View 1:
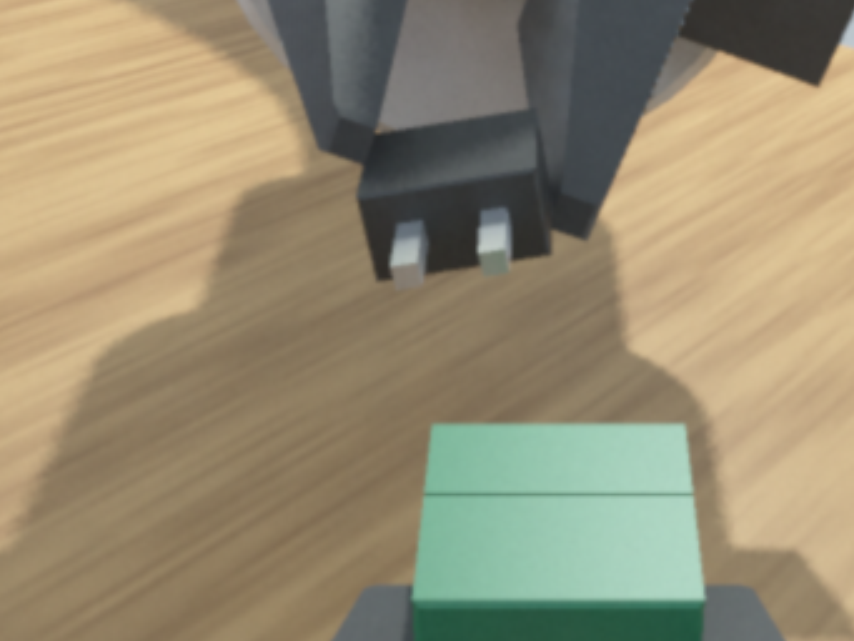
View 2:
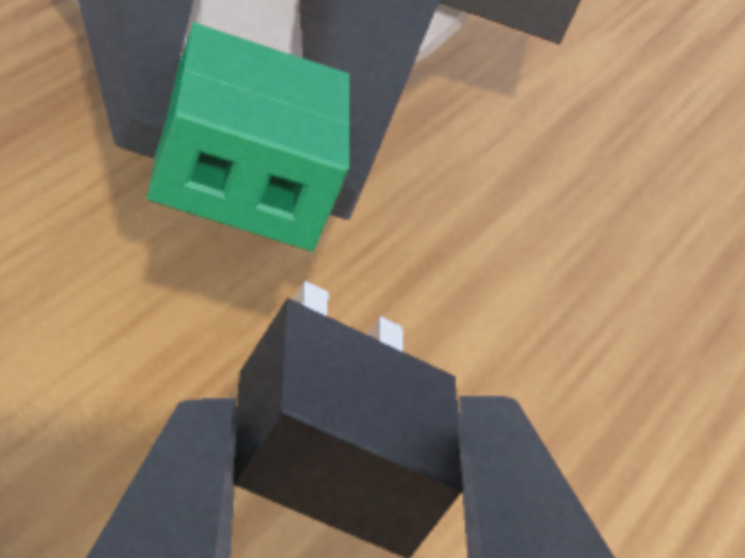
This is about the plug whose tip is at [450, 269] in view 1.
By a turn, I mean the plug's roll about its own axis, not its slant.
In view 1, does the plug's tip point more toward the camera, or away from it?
toward

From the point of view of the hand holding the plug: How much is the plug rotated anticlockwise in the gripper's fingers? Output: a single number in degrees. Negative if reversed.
-30
